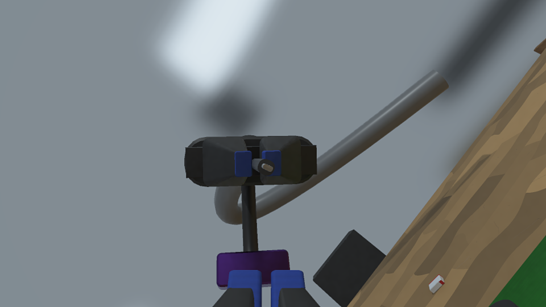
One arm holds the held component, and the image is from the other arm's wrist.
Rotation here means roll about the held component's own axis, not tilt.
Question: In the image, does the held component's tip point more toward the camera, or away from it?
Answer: Toward

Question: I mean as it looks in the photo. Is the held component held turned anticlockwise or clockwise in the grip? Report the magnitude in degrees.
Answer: 26 degrees clockwise

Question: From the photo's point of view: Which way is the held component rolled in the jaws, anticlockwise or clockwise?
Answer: Clockwise

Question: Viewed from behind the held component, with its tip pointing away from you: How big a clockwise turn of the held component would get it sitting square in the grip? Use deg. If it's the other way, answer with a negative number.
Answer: +26

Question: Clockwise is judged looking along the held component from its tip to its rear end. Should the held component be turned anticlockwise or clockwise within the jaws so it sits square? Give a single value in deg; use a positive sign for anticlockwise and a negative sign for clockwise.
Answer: +26
